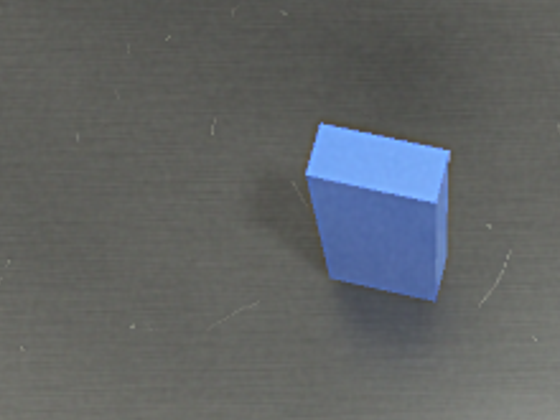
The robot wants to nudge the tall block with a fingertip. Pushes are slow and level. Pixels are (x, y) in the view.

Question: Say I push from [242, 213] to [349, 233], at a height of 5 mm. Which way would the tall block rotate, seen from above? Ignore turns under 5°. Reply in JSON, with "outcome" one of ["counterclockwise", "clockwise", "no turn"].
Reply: {"outcome": "clockwise"}
